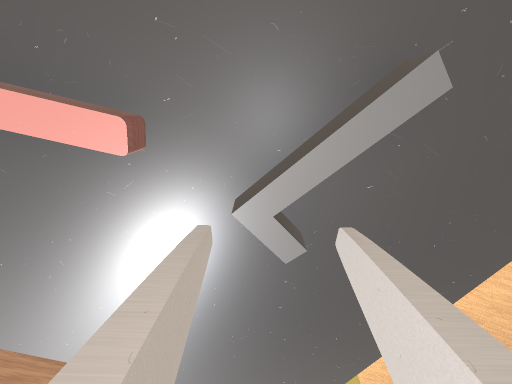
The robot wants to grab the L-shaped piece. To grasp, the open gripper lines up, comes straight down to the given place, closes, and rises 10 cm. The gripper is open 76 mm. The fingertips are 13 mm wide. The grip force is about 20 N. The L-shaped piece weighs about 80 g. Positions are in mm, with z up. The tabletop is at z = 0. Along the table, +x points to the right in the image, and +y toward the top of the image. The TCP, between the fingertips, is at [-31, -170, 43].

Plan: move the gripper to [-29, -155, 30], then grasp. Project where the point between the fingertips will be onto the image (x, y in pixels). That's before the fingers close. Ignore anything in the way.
[277, 203]

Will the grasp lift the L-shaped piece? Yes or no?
No

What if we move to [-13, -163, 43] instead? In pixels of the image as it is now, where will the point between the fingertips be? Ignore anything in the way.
[305, 226]

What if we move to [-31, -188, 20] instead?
[271, 234]

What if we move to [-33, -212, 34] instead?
[268, 272]
